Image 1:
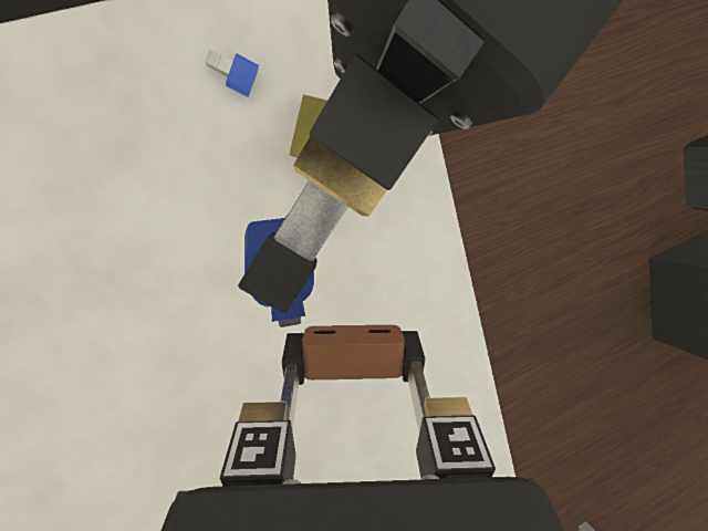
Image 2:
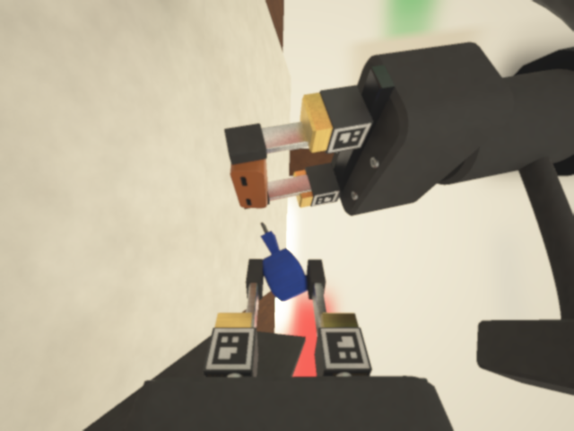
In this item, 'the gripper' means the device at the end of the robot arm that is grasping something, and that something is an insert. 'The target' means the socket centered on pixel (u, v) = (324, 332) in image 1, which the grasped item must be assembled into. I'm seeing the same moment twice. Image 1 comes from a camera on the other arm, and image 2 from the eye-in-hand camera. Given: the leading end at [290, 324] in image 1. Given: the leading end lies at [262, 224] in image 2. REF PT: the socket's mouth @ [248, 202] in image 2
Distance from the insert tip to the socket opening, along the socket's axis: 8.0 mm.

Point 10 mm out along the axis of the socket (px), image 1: [323, 310]
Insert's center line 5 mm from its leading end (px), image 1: [288, 316]
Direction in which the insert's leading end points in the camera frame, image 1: [-0.02, 0.73, 0.68]
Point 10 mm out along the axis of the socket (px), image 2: [247, 219]
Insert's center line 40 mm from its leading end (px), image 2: [292, 289]
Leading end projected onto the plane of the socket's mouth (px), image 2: [263, 211]
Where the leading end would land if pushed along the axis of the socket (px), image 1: [291, 342]
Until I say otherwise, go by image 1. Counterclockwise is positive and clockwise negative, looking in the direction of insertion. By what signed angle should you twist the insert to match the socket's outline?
-11.9°
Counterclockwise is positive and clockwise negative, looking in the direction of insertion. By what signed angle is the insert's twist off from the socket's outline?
+11.9°
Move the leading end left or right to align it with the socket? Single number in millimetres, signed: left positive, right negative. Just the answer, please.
-13.3
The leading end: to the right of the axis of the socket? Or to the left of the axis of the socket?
Left
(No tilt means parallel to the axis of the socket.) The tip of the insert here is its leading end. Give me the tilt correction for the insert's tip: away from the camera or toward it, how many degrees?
Toward the camera, 24.2°
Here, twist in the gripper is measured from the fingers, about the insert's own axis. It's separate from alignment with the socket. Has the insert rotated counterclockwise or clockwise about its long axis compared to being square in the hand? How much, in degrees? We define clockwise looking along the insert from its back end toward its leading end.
Counterclockwise, 12.0°
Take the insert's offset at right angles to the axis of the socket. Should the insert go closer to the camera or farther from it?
Farther
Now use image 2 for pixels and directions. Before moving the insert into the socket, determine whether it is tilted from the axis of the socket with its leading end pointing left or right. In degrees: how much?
Left, 24.2°
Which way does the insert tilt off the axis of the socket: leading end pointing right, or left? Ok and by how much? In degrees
Left, 24.2°
